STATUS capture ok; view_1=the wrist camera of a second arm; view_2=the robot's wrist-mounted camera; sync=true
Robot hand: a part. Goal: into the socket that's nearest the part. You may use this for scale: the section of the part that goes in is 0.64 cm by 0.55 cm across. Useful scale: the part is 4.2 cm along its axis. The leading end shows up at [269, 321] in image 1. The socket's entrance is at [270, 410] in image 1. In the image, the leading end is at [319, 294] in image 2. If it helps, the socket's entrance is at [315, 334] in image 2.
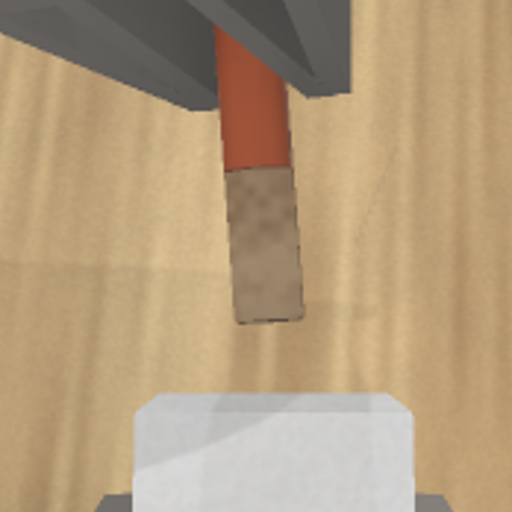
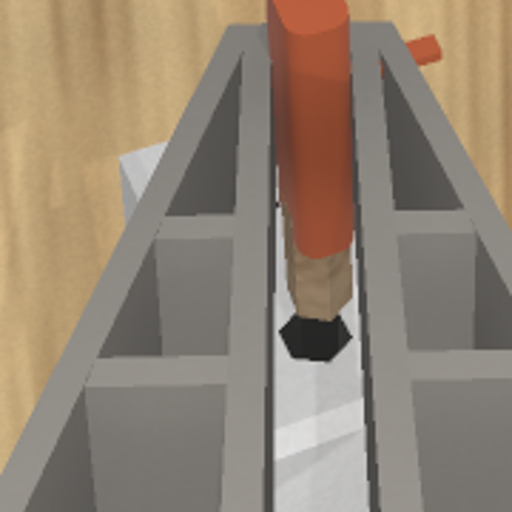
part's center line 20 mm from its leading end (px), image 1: [252, 78]
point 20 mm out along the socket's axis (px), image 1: [270, 172]
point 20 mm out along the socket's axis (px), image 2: [310, 180]
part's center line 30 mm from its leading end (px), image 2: [310, 88]
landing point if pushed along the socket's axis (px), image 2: [321, 346]
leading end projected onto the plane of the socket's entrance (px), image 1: [269, 407]
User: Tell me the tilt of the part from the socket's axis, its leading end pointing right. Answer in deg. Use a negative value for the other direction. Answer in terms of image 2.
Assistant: 1
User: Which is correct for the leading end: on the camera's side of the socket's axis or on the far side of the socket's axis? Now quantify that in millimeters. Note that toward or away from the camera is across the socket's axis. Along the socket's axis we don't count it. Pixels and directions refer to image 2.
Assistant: camera's side, 1.5 mm
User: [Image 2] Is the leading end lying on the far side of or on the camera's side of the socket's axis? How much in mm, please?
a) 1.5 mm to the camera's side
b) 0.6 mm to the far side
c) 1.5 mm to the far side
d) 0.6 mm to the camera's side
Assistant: a
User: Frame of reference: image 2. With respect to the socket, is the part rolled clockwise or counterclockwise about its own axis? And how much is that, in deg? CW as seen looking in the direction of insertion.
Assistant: clockwise, 4°
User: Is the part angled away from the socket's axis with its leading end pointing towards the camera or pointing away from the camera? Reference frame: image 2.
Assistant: away
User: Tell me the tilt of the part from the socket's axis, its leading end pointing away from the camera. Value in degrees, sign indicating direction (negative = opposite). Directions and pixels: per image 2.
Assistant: 10
